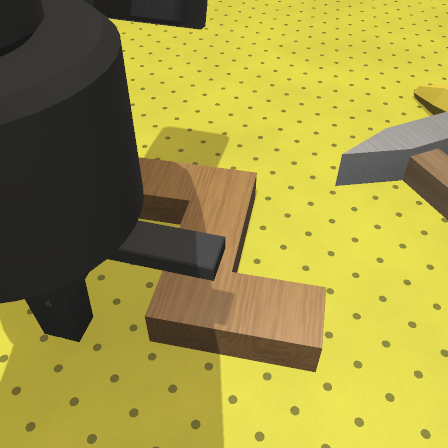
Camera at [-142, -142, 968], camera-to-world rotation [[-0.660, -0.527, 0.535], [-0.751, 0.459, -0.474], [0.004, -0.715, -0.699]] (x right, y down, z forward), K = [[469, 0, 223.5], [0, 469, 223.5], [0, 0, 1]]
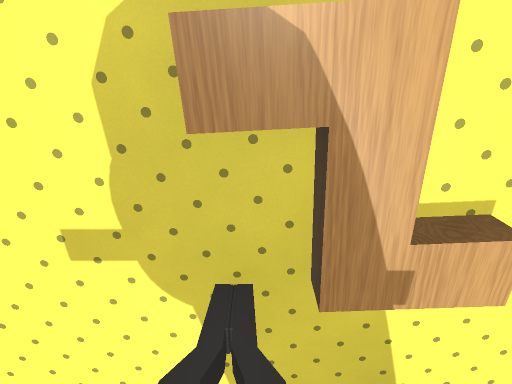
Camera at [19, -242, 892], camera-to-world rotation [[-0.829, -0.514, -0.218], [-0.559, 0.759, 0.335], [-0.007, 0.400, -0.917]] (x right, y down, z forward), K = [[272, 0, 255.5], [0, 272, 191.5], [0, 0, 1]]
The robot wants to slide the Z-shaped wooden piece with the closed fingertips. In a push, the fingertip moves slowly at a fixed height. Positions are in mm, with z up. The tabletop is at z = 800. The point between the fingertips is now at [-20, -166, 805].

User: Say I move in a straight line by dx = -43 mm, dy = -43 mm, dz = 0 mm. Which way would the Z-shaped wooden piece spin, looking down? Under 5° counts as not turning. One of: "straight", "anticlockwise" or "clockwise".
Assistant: anticlockwise
